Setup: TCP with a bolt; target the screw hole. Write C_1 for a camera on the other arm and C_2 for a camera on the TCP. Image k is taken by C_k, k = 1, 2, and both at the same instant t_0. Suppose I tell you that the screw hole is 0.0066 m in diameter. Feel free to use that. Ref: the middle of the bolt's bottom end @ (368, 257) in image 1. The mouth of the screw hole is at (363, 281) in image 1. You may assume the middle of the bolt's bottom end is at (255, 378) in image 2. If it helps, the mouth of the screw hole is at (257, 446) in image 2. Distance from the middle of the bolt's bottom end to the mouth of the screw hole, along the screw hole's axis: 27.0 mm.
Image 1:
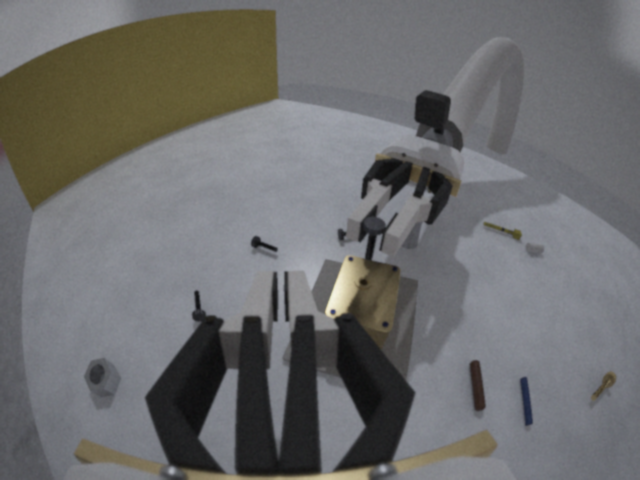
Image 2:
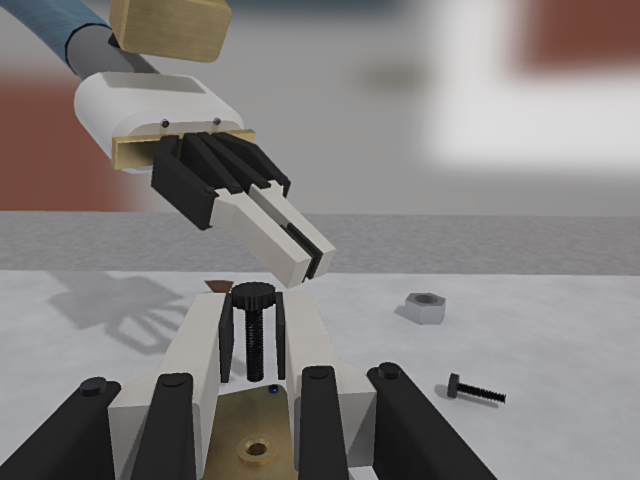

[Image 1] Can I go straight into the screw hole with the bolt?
Yes. It's lined up and straight, so slide it straight in.
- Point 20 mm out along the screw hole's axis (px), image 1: (367, 264)
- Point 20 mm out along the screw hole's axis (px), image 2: (255, 396)
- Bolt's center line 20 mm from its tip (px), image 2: (254, 323)
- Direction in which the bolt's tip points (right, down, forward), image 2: [-0.02, 0.97, 0.23]
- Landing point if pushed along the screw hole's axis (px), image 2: (257, 446)
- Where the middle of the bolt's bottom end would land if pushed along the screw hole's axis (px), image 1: (363, 281)
